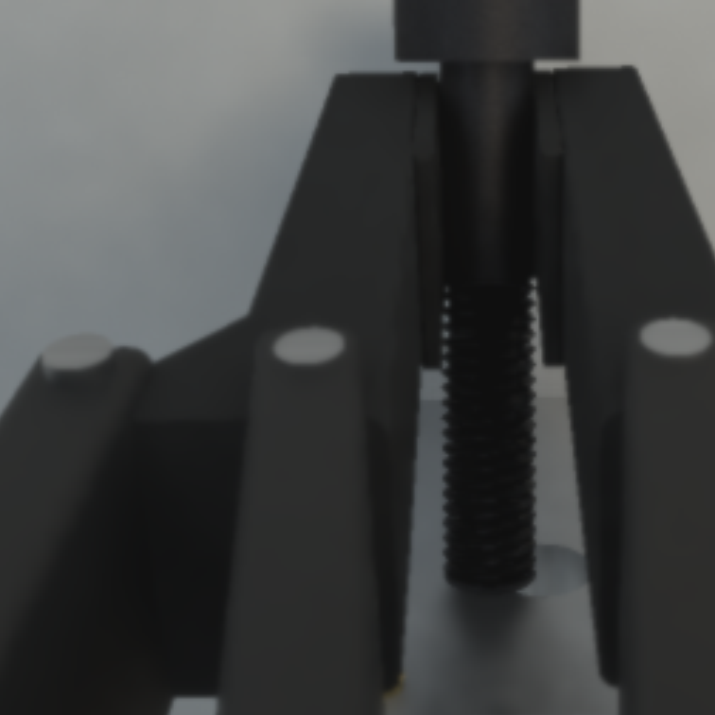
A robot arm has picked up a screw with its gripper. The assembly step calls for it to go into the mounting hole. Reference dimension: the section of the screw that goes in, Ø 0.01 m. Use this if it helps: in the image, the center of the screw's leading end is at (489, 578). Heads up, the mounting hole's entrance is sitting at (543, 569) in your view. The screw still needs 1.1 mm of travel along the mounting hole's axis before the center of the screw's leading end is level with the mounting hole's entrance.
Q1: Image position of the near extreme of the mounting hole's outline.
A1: (545, 596)
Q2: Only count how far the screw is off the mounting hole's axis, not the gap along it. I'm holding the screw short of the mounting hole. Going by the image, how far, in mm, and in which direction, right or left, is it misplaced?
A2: 5.7 mm, left
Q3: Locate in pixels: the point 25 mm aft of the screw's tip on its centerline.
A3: (488, 343)
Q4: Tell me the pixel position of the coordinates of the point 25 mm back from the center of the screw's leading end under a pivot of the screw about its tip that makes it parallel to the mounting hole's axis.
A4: (485, 358)
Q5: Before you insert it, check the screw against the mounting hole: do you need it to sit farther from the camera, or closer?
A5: Farther
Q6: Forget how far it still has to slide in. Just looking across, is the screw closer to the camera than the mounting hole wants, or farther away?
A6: closer
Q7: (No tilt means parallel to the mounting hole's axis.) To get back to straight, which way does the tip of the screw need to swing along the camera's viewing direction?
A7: Away from the camera
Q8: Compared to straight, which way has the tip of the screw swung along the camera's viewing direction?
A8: Toward the camera
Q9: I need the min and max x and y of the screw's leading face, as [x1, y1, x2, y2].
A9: [444, 562, 535, 595]
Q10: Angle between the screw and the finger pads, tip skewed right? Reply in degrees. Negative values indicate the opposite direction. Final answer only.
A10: -1
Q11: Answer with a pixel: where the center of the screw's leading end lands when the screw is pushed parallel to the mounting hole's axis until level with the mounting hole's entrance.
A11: (489, 587)
